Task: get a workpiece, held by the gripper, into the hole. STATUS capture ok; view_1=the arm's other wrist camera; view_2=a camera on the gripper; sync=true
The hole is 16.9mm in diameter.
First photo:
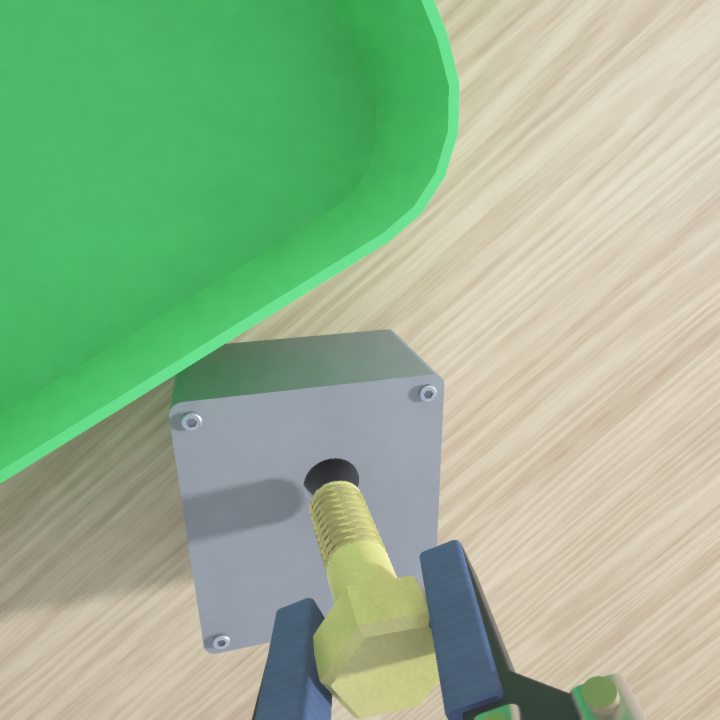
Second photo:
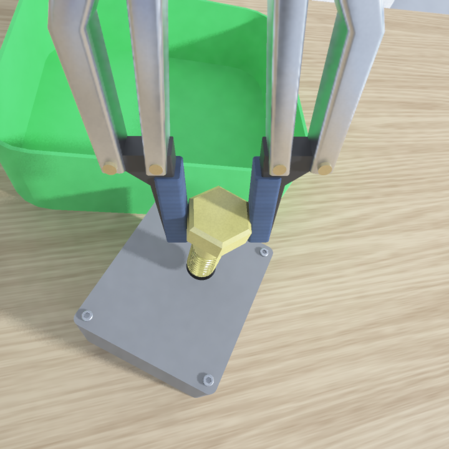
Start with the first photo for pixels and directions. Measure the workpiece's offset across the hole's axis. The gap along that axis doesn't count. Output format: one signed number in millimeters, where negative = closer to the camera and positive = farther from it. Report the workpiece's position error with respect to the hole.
1.8
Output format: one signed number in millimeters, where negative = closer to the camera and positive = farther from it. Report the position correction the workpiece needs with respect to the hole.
-1.8
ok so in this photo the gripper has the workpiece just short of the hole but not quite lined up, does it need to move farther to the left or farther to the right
farther to the right
